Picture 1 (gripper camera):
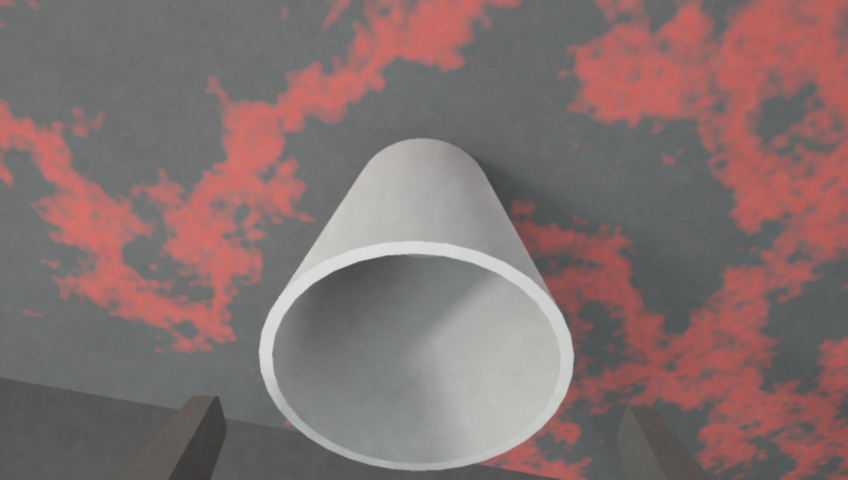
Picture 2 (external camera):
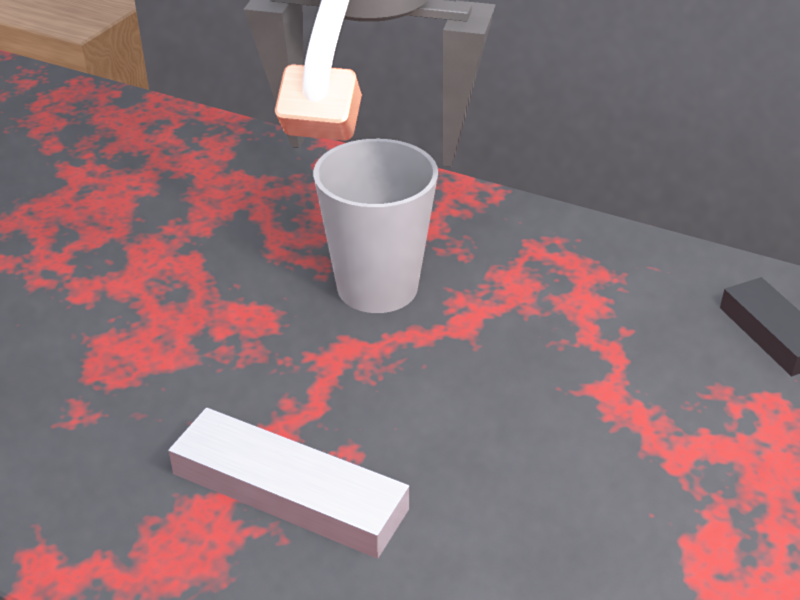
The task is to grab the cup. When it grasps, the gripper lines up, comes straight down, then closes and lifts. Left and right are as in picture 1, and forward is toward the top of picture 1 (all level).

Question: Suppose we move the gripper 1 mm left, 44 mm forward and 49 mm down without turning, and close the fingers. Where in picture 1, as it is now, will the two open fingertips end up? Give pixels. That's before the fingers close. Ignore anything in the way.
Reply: [246, 175] and [595, 184]

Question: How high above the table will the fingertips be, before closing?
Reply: 71 mm

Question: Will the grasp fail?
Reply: Yes
